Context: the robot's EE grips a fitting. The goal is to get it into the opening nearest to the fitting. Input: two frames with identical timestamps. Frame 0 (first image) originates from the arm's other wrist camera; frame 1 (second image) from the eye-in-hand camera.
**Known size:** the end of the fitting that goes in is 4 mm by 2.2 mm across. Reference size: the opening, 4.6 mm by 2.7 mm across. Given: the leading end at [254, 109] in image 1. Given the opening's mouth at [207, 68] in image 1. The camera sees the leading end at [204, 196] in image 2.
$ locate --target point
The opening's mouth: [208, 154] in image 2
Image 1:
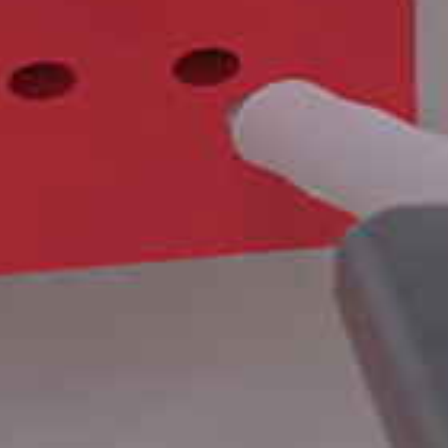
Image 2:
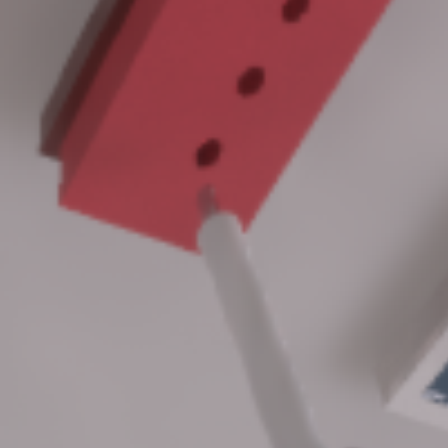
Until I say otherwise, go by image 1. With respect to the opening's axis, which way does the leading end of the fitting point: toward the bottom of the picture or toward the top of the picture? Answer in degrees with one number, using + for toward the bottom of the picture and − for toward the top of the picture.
13.4
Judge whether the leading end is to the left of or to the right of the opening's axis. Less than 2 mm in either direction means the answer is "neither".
neither
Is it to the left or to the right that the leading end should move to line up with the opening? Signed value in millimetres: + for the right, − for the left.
-1.5
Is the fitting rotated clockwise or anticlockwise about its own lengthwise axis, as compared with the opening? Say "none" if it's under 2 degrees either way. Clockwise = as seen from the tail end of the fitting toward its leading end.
anticlockwise
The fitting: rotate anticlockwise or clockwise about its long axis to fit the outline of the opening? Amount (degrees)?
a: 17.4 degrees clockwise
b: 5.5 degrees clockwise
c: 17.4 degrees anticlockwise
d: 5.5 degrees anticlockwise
a
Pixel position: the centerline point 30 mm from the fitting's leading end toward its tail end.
[413, 184]
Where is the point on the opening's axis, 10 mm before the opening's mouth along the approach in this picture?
[241, 121]
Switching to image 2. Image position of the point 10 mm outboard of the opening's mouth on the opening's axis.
[214, 201]
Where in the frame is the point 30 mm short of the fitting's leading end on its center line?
[275, 387]
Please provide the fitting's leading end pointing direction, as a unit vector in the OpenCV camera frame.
[-0.31, -0.77, 0.56]
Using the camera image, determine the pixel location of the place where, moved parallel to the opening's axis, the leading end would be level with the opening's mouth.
[200, 162]
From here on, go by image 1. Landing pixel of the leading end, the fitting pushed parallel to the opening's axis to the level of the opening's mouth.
[228, 71]
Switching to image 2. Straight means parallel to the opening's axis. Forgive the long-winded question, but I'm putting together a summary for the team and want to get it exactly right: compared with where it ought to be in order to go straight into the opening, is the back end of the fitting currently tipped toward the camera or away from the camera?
Away
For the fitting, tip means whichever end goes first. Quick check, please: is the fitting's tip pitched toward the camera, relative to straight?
Yes
